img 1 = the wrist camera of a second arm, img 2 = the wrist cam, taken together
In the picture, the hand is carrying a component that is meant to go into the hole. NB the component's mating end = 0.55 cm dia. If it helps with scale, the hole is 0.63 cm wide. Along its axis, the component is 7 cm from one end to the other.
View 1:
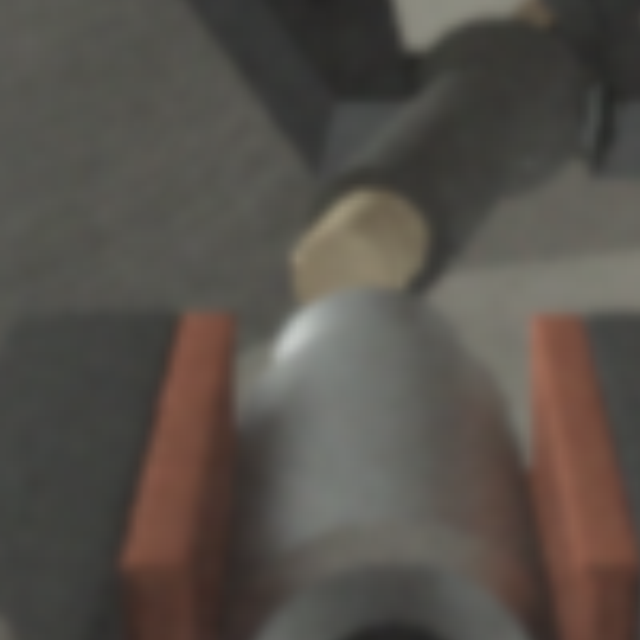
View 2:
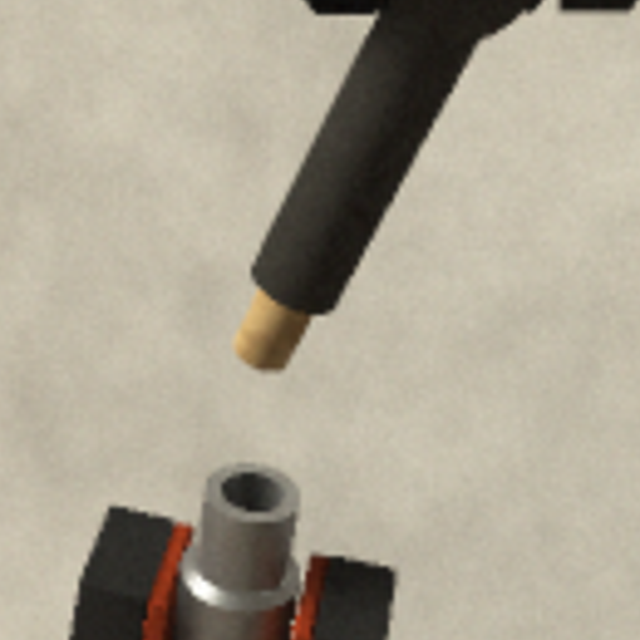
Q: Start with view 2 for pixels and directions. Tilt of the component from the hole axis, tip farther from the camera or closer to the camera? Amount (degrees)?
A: 1° farther

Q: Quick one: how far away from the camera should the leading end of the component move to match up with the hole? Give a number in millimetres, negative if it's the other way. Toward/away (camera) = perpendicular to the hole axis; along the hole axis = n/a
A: 0
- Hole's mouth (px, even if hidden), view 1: (373, 382)
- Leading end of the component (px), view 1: (341, 278)
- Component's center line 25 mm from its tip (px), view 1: (442, 167)
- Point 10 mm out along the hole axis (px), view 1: (369, 318)
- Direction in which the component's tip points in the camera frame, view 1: [-0.23, 0.29, -0.93]
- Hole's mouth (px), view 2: (252, 492)
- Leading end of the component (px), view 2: (259, 354)
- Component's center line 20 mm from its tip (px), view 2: (350, 176)
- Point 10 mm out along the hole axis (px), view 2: (266, 408)
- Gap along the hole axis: 16 mm
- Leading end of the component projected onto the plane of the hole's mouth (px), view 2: (239, 491)
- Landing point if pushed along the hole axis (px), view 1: (344, 375)
